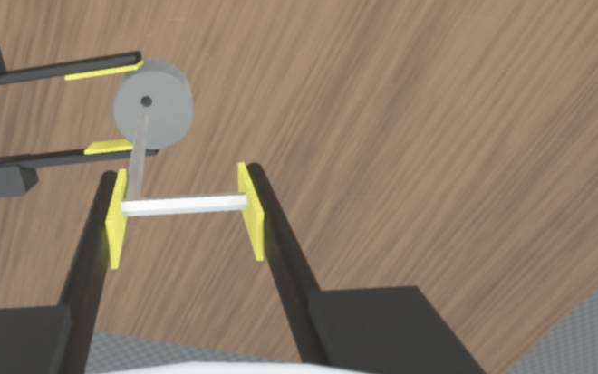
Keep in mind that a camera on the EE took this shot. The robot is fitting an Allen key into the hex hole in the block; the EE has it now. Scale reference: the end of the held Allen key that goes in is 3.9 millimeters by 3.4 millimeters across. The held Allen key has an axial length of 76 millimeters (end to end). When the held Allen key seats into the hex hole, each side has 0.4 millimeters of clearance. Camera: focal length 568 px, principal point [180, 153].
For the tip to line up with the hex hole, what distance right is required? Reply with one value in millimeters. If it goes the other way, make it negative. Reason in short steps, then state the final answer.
Tip at [143, 117], hex hole at [146, 101]
Gap along the axis ≈ 27.8 mm
Pushed straight in, it lands at [146, 98]
Its miss has a component of 0.1 px left
Scale that way ≈ 2.55 px/mm
Offset = 0.1 / 2.55 = 0.0 mm
=> 0.0

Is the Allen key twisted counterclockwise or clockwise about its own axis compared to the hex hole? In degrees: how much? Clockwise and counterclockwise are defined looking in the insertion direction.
Clockwise, 8°

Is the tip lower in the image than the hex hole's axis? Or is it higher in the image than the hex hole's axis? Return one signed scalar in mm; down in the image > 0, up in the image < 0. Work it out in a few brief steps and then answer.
Tip at [143, 117], hex hole at [146, 101]
Gap along the axis ≈ 27.8 mm
Pushed straight in, it lands at [146, 98]
Its miss has a component of 3.7 px up in the image
Scale that way ≈ 2.49 px/mm
Offset = 3.7 / 2.49 = 1.5 mm
=> -1.5

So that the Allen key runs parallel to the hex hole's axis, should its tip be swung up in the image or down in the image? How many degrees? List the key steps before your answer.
Tip at [143, 117]
50 mm back along its center line: [135, 169]
If it were straight, that would be at [135, 169]
The difference has a component of 0.0 px down in the image
At about 3.56 px/mm, that's 0.0 / 3.56 = 0.0 mm
Its rear end leans asin(0.0 / 50) = 0° that way
=> 0°
